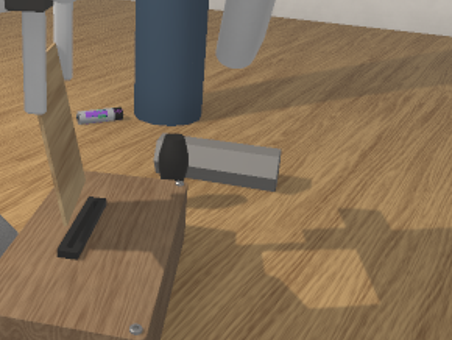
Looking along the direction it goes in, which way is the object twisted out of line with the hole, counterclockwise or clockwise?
It's twisted 5.4° counterclockwise out of line.

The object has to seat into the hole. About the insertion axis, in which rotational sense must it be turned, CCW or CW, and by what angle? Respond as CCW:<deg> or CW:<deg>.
CW:5.4

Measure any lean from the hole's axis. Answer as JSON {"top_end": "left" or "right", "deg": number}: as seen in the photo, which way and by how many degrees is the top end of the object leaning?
{"top_end": "left", "deg": 10.4}

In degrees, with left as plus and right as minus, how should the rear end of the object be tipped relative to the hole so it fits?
-10.4°

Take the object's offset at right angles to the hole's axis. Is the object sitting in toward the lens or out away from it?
out

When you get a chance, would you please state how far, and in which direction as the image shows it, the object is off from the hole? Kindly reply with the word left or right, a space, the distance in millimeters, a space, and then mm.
left 4.5 mm

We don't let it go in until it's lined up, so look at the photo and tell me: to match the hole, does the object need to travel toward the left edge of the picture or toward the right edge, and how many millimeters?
Toward the right edge, 4.5 mm
